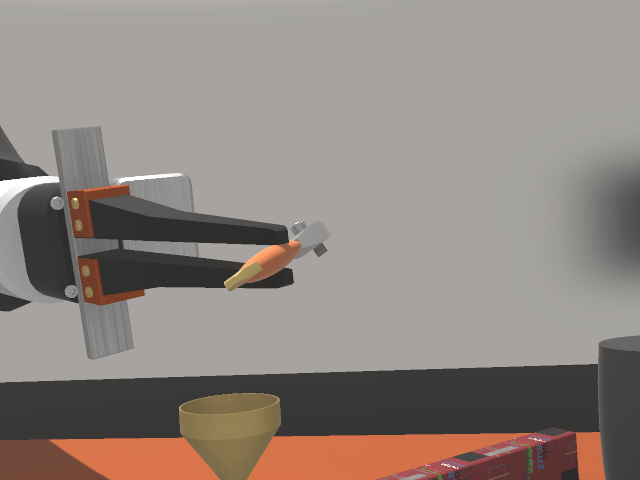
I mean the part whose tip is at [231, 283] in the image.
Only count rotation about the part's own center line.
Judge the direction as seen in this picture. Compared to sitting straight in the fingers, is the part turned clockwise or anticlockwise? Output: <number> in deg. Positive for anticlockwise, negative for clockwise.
30
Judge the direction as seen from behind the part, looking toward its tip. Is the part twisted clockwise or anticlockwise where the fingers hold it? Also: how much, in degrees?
Clockwise, 30°
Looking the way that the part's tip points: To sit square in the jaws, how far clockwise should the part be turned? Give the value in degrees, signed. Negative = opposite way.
-30
